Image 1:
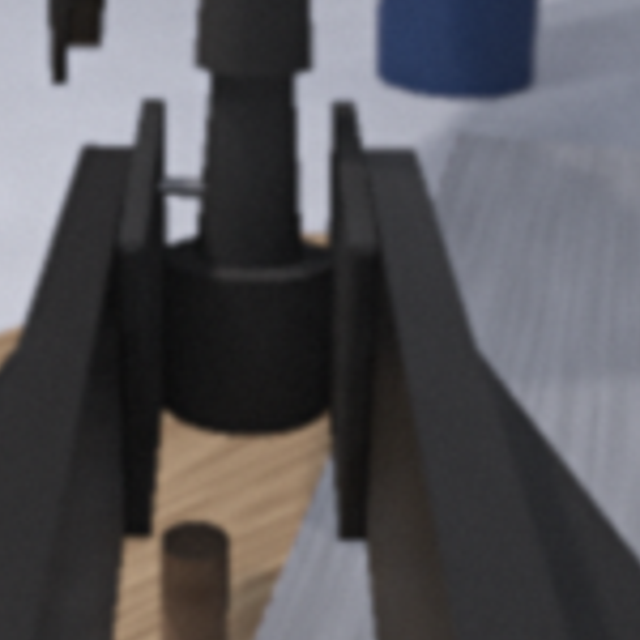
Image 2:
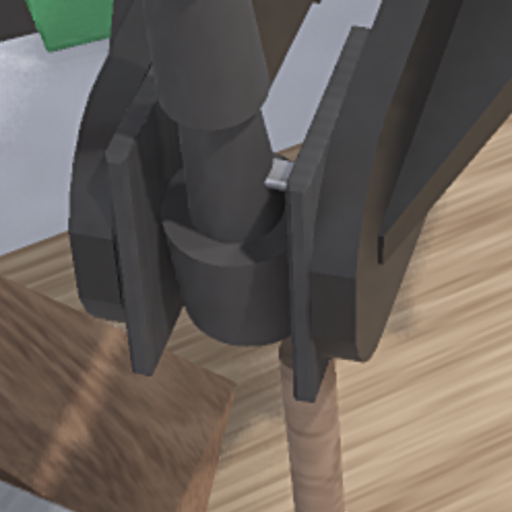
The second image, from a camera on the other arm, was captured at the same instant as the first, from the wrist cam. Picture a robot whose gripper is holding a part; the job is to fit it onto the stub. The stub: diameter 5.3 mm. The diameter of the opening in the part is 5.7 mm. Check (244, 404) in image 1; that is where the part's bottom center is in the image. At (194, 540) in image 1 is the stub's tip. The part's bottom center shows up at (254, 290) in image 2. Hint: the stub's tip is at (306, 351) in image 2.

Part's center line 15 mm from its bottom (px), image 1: (249, 209)
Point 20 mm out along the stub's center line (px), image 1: (196, 295)
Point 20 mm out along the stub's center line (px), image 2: (293, 192)
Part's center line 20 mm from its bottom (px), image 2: (223, 136)
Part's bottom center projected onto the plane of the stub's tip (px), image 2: (262, 365)
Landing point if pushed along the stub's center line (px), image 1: (242, 521)
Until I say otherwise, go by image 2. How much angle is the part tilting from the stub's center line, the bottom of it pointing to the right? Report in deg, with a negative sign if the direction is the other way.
3
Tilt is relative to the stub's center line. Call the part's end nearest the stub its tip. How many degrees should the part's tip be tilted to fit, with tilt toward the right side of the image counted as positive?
-3°
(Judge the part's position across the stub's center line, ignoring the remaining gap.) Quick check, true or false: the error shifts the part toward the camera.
True
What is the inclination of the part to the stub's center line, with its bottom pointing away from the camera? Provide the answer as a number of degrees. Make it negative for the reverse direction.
7
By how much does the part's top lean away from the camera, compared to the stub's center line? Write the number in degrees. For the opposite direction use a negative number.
-7
